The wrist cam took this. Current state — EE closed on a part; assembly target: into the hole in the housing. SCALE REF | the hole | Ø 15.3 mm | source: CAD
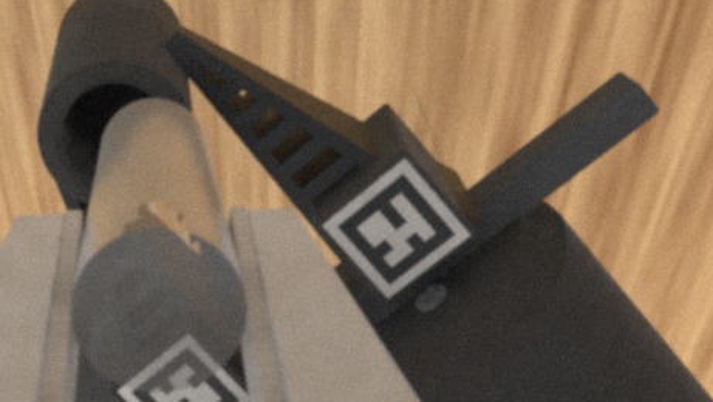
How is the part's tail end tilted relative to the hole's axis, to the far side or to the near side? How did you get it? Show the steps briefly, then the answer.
If it were straight, the part would be seen about 22° from end-on
It's seen about 12° from end-on
Its tail end leans 22 - 12 = 10° to the near side, so its tip points to the far side
Answer: near side

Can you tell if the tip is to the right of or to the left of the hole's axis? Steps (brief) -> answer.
Tip at (154, 150), hole at (116, 138)
Gap along the axis ≈ 4.5 mm
Pushed straight in, it lands at (154, 138)
Its miss has a component of 37.7 px right
Scale that way ≈ 7.14 px/mm
Offset = 37.7 / 7.14 = 5.3 mm
Answer: right
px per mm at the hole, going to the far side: 6.7
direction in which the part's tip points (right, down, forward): [-0.04, -0.34, 0.94]
